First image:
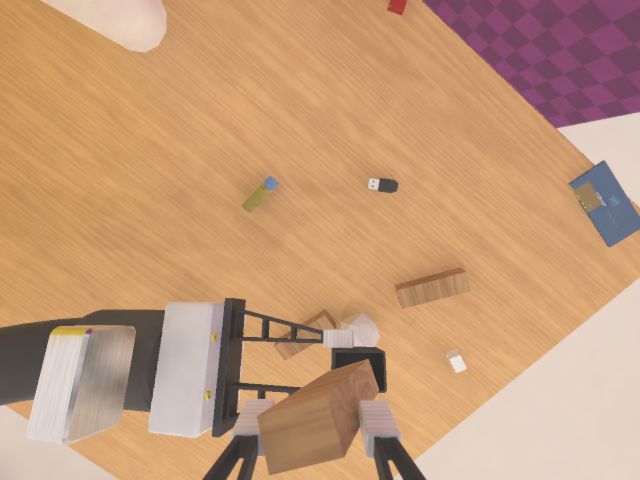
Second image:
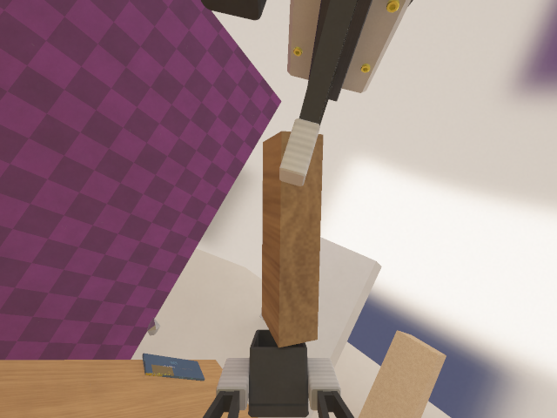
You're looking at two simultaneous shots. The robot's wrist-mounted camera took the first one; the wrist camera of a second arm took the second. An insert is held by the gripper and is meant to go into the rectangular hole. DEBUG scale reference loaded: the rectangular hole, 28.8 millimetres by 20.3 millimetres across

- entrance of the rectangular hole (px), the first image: (359, 371)
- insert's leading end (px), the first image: (352, 380)
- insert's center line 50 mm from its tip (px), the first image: (327, 405)
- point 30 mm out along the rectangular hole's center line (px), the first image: (368, 382)
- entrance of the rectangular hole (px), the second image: (278, 337)
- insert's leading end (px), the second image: (287, 326)
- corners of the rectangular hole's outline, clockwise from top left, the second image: (258, 330), (298, 330), (303, 347), (253, 347)
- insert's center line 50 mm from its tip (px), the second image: (289, 214)
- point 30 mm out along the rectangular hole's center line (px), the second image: (278, 270)
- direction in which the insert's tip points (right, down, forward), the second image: [-0.01, 1.00, 0.09]
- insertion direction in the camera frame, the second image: [0.00, 0.97, -0.23]
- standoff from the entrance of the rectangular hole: 5.6 mm
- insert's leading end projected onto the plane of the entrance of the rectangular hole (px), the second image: (287, 340)
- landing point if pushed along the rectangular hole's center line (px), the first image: (351, 378)
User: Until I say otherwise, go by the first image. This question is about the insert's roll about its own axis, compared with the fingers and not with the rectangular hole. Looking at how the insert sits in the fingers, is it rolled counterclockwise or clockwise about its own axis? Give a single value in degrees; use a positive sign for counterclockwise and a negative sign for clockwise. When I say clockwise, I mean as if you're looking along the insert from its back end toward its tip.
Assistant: 19
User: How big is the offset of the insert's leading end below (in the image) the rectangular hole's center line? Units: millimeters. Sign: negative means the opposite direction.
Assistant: 3.8
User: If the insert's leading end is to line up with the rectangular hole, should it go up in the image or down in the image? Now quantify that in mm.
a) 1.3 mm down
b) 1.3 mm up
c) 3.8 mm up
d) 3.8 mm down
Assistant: c
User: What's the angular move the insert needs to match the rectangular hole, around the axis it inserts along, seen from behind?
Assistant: 19 degrees clockwise
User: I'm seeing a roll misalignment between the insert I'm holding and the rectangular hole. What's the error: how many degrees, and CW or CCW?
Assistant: 19° CCW
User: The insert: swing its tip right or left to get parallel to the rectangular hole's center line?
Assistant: left
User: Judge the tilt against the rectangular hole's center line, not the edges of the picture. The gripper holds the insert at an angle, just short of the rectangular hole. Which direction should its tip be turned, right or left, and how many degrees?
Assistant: Left, 19 degrees
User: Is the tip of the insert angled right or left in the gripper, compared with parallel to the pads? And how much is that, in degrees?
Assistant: right, 19°
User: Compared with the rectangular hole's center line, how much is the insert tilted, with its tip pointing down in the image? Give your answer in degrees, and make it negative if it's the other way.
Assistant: 0
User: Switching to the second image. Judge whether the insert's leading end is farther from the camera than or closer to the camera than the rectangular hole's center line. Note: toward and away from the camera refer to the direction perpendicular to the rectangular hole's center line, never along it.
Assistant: closer
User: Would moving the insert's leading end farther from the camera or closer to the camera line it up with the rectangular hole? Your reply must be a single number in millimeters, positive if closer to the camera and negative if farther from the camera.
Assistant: -4.7
